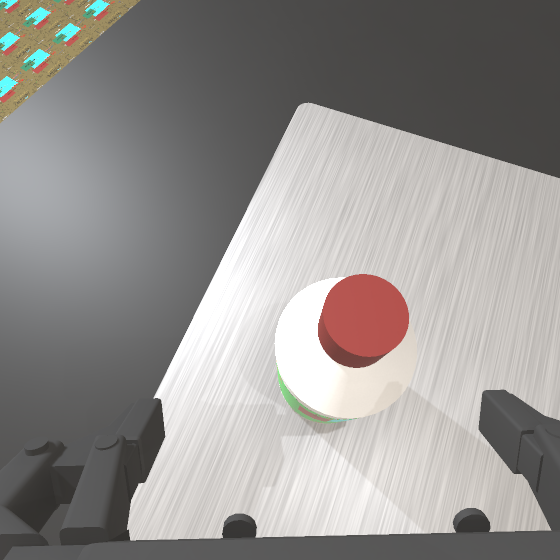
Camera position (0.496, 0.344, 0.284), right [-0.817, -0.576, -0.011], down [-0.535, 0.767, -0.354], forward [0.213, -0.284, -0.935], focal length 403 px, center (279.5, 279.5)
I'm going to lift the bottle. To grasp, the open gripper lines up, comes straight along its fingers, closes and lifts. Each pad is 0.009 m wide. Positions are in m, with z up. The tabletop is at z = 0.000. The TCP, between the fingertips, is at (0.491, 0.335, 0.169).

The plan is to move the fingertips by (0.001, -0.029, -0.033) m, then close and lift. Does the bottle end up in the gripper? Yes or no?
Yes

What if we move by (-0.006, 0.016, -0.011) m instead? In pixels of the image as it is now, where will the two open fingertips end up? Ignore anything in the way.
(153, 479) and (455, 471)

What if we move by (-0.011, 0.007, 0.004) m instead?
(174, 470) and (515, 462)

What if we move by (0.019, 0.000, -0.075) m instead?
(179, 397) and (366, 393)

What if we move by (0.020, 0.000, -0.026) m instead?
(141, 385) and (391, 378)

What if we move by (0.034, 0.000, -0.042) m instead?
(127, 367) and (347, 362)

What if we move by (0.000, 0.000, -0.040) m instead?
(194, 421) and (429, 415)
